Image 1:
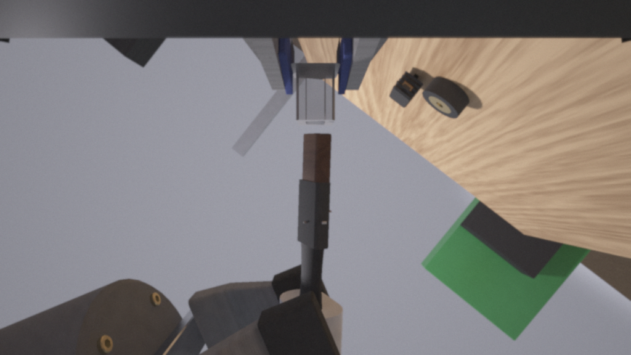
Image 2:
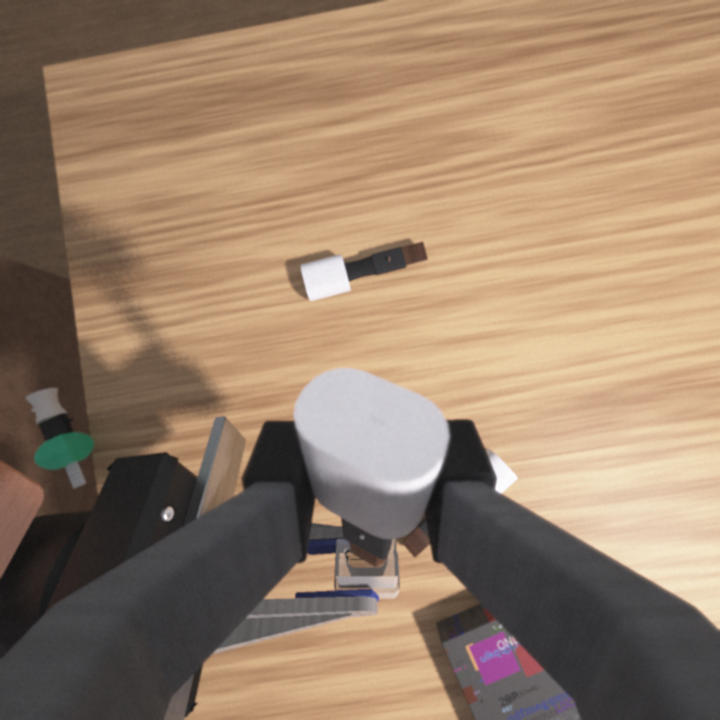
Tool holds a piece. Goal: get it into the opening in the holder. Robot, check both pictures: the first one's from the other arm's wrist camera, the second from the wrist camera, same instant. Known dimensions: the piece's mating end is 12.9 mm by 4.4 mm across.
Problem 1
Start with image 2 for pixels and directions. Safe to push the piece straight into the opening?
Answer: Not yet. Roll the piece 28° anticlockwise, as seen from its tail end. Then slide it straight in.

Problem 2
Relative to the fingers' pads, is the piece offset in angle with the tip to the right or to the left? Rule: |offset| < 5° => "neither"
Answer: neither
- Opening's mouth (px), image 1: (315, 122)
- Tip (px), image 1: (315, 133)
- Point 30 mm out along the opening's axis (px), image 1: (315, 217)
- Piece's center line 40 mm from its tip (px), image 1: (311, 258)
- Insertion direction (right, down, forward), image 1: [0.00, -1.00, -0.06]
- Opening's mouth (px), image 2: (366, 557)
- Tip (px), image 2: (366, 553)
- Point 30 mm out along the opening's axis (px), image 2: (365, 525)
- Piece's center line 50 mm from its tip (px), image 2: (367, 495)
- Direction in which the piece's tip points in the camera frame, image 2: [0.01, 0.64, 0.77]
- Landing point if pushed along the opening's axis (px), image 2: (366, 556)
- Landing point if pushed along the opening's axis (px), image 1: (315, 122)
